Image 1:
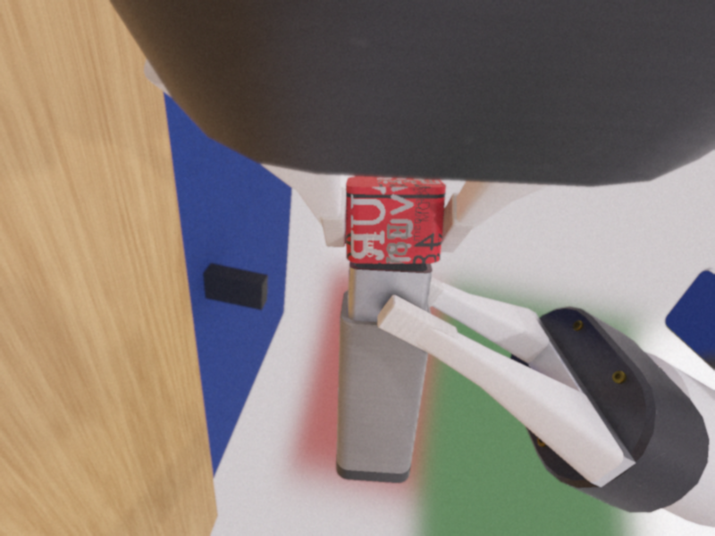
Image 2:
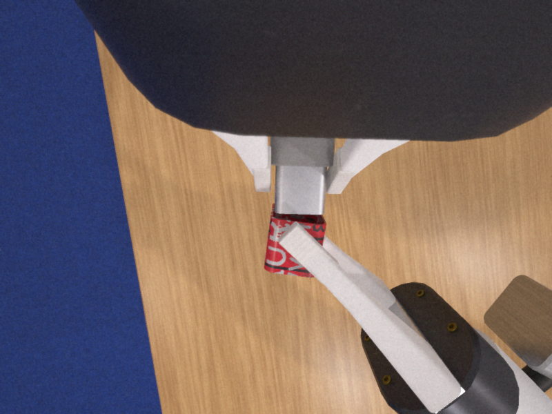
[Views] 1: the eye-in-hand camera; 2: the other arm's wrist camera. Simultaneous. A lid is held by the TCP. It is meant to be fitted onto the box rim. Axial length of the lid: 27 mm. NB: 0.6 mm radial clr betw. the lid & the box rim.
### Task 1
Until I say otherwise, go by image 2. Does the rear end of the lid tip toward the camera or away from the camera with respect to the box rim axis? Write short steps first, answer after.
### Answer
Leading end at [297, 212]
20 mm back along its center line: [292, 248]
If it were straight, that would be at [295, 249]
The difference has a component of 0.5 px away from the camera
At about 0.65 px/mm, that's 0.5 / 0.65 = 0.8 mm
Its rear end leans asin(0.8 / 20) = 2° that way, so its leading end points toward the camera
Answer: Away
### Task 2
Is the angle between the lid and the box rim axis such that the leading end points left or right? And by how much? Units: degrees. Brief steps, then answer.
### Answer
Leading end at [297, 212]
20 mm back along its center line: [292, 248]
If it were straight, that would be at [295, 249]
The difference has a component of 3.9 px left
At about 1.91 px/mm, that's 3.9 / 1.91 = 2.0 mm
Its rear end leans asin(2.0 / 20) = 6° that way, so its leading end points right
Answer: Right, 6°
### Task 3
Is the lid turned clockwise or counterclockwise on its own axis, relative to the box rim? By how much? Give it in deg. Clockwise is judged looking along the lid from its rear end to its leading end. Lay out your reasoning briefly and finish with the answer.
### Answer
Across its leading end, its midline runs from [271, 209] to [323, 216]
Matched to the box rim, that would run from [271, 209] to [323, 215]
So it's rolled about 1° counterclockwise
Answer: Counterclockwise, 1°
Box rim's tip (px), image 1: [390, 257]
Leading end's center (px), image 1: [391, 251]
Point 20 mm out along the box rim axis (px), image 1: [394, 207]
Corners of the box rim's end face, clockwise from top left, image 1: [352, 243], [426, 248], [433, 274], [348, 269]
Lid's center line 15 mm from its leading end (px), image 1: [392, 212]
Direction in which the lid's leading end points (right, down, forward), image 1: [0.00, 0.93, 0.36]
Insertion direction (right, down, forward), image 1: [-0.04, 0.89, 0.45]
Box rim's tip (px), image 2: [297, 207]
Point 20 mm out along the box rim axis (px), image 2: [295, 244]
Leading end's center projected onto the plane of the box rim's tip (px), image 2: [297, 207]
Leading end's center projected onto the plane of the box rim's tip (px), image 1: [391, 258]
